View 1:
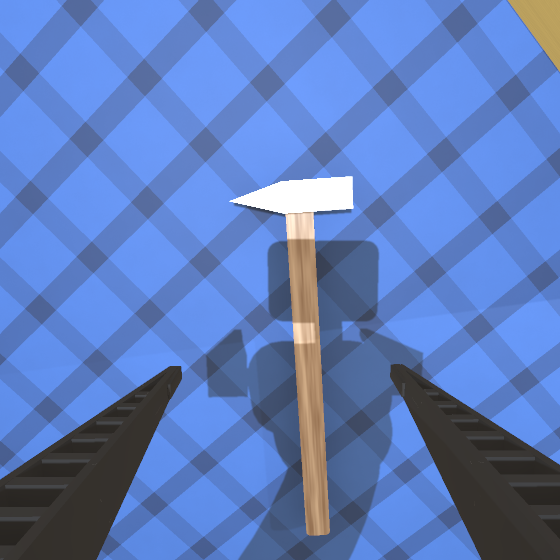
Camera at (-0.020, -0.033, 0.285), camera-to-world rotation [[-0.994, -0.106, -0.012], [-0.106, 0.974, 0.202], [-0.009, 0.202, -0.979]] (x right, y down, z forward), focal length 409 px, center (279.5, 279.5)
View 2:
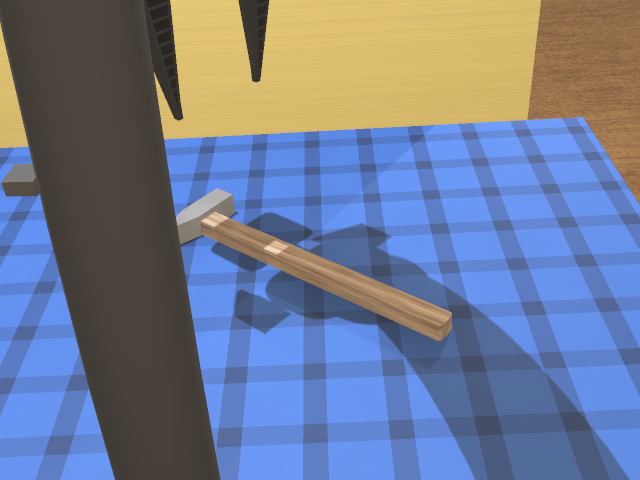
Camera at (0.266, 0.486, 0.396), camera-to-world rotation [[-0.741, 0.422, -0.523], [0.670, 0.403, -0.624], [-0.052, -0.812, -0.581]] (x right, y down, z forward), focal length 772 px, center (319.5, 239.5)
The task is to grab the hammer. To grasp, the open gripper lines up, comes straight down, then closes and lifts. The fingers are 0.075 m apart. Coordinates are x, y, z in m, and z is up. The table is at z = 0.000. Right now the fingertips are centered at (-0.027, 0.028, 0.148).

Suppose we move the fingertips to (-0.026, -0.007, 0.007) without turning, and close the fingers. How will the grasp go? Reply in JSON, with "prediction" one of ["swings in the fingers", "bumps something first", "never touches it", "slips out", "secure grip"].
{"prediction": "secure grip"}

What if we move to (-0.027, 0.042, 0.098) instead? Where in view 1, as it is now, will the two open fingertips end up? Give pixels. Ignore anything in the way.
(205, 354) and (359, 352)

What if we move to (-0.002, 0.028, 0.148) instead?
(114, 365) and (322, 363)

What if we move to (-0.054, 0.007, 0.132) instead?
(264, 312) and (458, 310)

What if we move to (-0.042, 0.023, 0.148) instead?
(225, 362) and (435, 361)

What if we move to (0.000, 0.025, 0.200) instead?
(14, 442) and (334, 440)

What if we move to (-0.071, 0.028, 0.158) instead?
(304, 398) and (528, 397)

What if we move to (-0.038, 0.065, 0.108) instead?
(222, 410) and (380, 409)
